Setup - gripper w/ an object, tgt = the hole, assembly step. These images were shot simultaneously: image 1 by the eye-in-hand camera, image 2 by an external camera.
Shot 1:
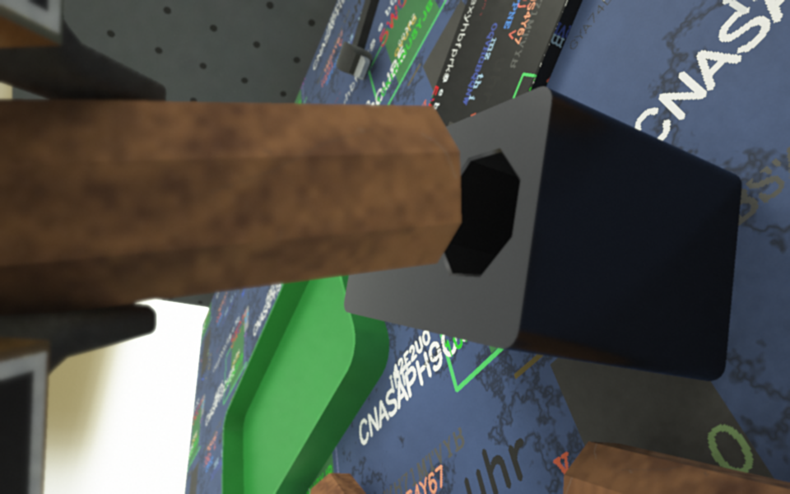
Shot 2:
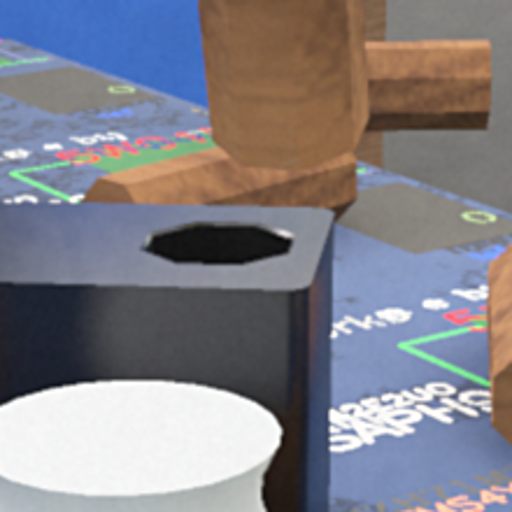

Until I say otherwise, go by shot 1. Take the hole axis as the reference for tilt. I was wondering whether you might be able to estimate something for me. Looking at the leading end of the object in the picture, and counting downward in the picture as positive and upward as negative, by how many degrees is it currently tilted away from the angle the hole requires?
-18°

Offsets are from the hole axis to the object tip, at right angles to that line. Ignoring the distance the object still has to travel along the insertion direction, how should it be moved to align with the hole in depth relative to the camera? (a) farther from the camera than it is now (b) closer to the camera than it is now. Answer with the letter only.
a

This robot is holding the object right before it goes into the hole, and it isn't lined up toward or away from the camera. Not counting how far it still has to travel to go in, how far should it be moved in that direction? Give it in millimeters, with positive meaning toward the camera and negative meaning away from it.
-13.5 mm
